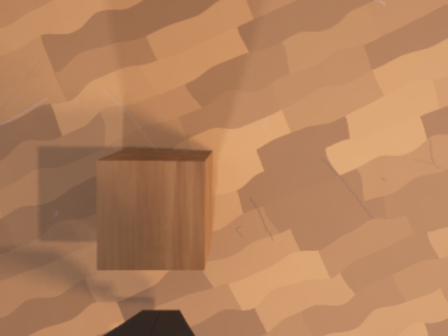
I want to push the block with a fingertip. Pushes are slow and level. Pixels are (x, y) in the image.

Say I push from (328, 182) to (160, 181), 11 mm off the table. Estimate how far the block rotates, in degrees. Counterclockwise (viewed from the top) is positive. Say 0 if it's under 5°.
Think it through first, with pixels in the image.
In the image, it goes mostly left.
The center of mass is at (159, 205).
The push's line passes above the center of mass.
Pushing left, above the center of mass, turns it counterclockwise.
Answer: 27
